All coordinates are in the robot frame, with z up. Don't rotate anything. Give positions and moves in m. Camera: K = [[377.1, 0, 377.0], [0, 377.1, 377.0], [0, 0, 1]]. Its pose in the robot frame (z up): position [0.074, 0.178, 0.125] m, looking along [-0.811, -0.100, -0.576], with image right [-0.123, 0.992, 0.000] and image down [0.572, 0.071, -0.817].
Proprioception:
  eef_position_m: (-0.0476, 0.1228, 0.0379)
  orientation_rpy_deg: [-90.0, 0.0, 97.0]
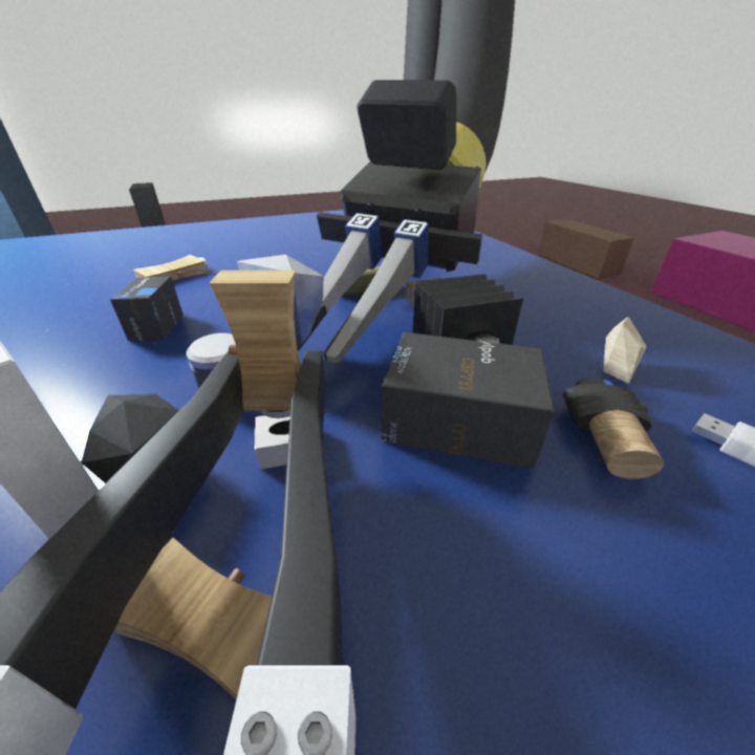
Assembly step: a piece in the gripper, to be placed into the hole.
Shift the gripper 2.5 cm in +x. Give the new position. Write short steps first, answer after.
Now at (-0.0476, 0.1228, 0.0379)
Move by (0.0250, 0.0000, 0.0000)
x: -0.0476 + 0.0250 = -0.0226
y: 0.1228 + 0.0000 = 0.1228
z: 0.0379 + 0.0000 = 0.0379
Final answer: (-0.0226, 0.1228, 0.0379)

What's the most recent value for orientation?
[-90.0, 0.0, 97.0]

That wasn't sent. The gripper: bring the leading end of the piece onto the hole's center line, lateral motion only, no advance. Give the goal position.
(-0.0498, 0.1231, 0.0379)
